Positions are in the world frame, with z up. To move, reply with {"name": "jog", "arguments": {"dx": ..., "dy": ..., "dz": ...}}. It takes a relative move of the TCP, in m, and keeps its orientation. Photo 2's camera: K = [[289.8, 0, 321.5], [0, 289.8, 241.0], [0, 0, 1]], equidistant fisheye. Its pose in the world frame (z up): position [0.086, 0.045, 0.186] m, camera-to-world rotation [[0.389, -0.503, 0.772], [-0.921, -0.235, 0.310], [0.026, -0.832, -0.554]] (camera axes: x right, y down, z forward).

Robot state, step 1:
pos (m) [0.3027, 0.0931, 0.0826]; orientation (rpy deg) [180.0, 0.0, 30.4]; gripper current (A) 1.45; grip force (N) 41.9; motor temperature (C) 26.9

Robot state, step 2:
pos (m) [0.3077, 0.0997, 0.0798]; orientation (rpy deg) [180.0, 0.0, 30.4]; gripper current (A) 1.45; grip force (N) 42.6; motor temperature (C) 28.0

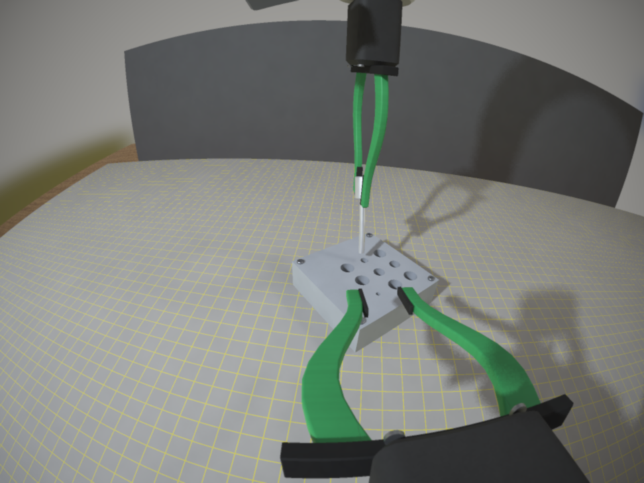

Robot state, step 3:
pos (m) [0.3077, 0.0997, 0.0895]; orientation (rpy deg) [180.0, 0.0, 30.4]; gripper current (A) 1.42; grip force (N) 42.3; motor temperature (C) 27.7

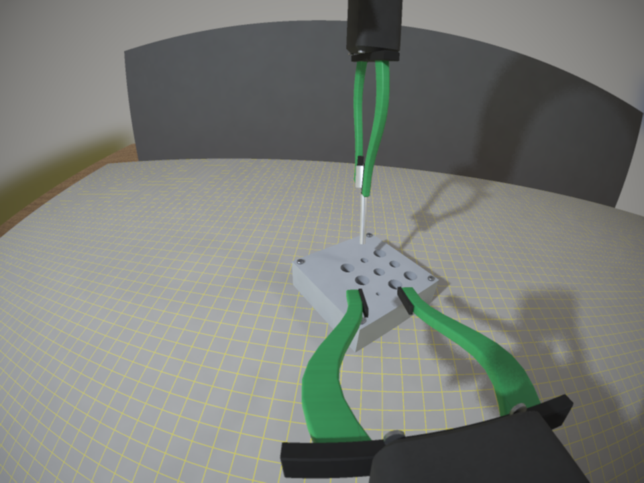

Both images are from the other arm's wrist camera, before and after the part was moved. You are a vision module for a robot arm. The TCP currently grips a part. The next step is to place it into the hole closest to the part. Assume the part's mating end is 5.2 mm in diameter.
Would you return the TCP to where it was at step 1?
{"name": "jog", "arguments": {"dx": -0.0050, "dy": -0.0066, "dz": -0.0069}}
